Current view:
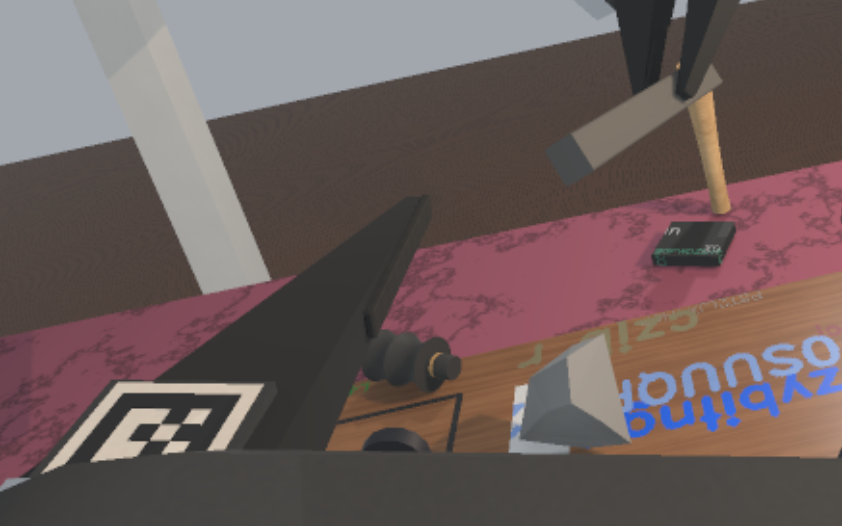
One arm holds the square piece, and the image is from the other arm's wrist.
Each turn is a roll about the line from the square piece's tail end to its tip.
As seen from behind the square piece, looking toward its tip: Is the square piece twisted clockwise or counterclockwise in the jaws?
clockwise

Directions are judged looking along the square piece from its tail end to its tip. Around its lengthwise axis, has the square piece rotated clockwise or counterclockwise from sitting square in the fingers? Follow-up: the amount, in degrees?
clockwise, 9.3°

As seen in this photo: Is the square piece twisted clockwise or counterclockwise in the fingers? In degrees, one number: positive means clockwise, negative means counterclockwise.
-9.3

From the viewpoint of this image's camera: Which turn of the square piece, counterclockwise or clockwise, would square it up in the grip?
clockwise
